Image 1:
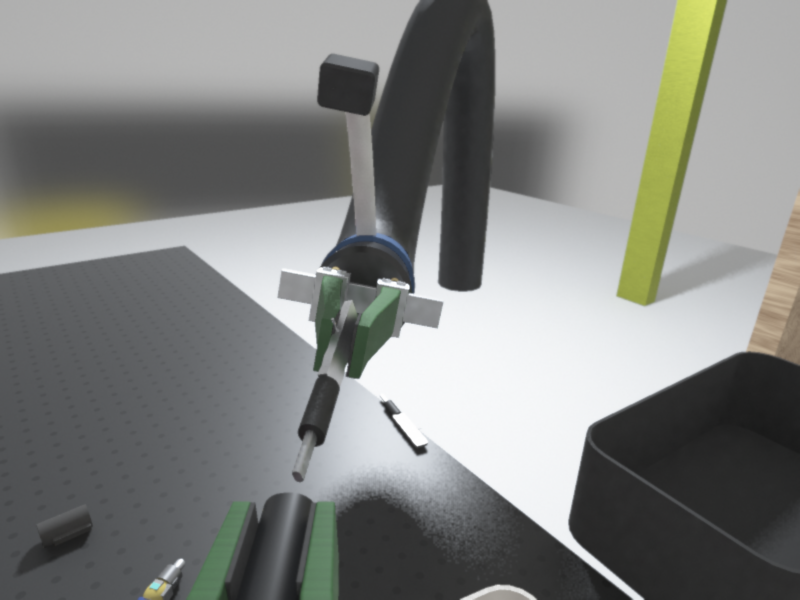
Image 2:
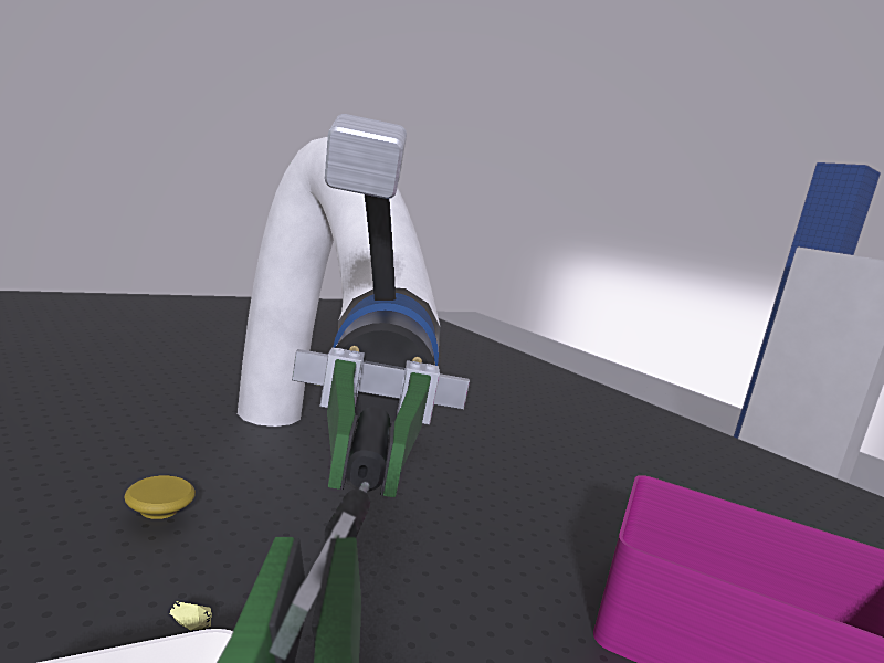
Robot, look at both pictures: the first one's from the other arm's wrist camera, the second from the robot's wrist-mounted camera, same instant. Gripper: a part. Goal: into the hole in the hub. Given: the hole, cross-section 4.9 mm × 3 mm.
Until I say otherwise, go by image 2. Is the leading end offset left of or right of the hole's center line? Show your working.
Leading end at (364, 488), hole at (362, 471)
Gap along the axis ≈ 11.8 mm
Pushed straight in, it lands at (366, 472)
Its miss has a component of 4.3 px right
Scale that way ≈ 2.94 px/mm
Offset = 4.3 / 2.94 = 1.5 mm
Answer: Right
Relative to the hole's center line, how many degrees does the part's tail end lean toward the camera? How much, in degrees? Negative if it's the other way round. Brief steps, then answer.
Leading end at (364, 488)
50 mm back along its center line: (329, 553)
If it were straight, that would be at (348, 583)
The difference has a component of 25.5 px toward the camera
At about 3.76 px/mm, that's 25.5 / 3.76 = 6.8 mm
Its tail end leans asin(6.8 / 50) = 8° that way, so its leading end points away from the camera
Answer: 8
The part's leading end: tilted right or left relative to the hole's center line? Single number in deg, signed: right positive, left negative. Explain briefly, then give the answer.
Leading end at (364, 488)
50 mm back along its center line: (329, 553)
If it were straight, that would be at (348, 583)
The difference has a component of 23.3 px left
At about 4.22 px/mm, that's 23.3 / 4.22 = 5.5 mm
Its tail end leans asin(5.5 / 50) = 6° that way, so its leading end points right
Answer: 6
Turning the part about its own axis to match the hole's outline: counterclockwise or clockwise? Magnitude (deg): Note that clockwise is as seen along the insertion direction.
Counterclockwise, 15°
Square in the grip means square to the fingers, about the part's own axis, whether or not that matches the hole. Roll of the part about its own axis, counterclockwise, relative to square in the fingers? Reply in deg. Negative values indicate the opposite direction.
-25
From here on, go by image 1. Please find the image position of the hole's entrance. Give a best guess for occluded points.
(295, 509)
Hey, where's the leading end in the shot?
(297, 477)
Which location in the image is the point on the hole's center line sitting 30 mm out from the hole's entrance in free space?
(312, 434)
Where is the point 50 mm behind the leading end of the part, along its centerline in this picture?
(335, 363)
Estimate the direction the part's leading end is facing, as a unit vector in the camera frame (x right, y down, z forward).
[-0.11, 0.54, -0.83]
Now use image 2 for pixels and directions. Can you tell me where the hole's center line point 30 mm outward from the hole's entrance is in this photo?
(354, 515)
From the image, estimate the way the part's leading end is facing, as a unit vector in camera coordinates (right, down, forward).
[0.04, -0.06, 1.00]
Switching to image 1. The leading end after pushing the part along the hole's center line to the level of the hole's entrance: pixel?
(290, 509)
